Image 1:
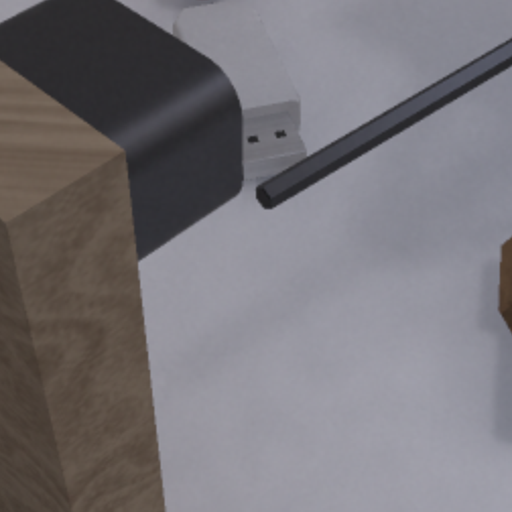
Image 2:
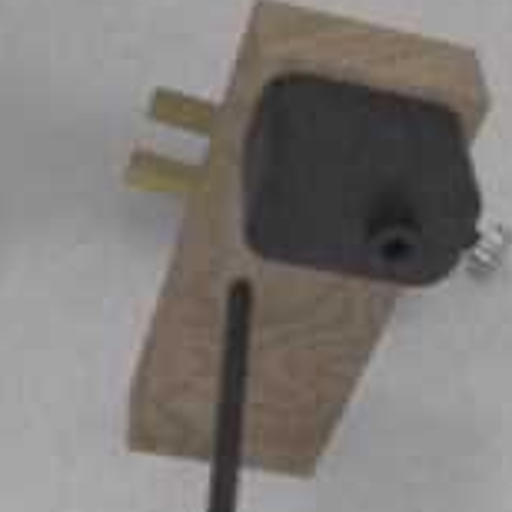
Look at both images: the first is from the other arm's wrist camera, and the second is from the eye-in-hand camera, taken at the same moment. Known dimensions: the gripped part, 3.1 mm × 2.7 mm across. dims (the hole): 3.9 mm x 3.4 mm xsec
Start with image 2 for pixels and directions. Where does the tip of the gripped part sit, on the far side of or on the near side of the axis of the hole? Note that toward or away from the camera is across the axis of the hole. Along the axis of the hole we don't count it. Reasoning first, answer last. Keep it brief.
Image 2: tip at (240, 285), hole at (395, 249)
Image 1: tip at (262, 198), hole at (158, 63)
Let g be the gap along the axis, d the offset away from image 2's camera, and s the offset to the right in image 2
s ≈ -18.6 mm
In image 2 it looks 1.2 mm out along the axis: 0.67 g + 0.74 d + 0.07 s = 1.2
In image 1 it looks 2.8 mm out along the axis: 0.86 g - 0.46 d - 0.21 s = 2.8
Solving: g = 0.4 mm, d = 3.1 mm
So: Far side
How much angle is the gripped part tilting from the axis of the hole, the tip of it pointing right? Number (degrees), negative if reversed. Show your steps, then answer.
Tip at (240, 285)
30 mm back along its center line: (224, 473)
If it were straight, that would be at (247, 481)
The difference has a component of 21.1 px left
At about 9.69 px/mm, that's 21.1 / 9.69 = 2.2 mm
Its rear end leans asin(2.2 / 30) = 4° that way, so its tip points right
So: 4
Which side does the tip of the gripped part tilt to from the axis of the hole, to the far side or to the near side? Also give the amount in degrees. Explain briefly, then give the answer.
If it were straight, the gripped part would be seen about 43° from end-on
It's seen about 40° from end-on
Its rear end leans 43 - 40 = 3° to the near side, so its tip points to the far side
So: 3 deg to the far side
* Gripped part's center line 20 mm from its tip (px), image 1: (393, 121)
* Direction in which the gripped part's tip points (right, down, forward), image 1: [-0.78, 0.50, -0.39]
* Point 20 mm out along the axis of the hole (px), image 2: (415, 372)
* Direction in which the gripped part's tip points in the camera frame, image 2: [0.04, -0.64, 0.76]
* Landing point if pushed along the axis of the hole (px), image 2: (240, 284)
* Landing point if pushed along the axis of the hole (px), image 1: (260, 199)
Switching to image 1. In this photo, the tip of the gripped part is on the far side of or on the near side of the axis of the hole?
Near side
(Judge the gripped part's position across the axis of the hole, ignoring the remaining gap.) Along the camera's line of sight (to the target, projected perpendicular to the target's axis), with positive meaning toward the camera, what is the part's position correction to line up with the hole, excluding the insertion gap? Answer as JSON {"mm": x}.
{"mm": -3.6}
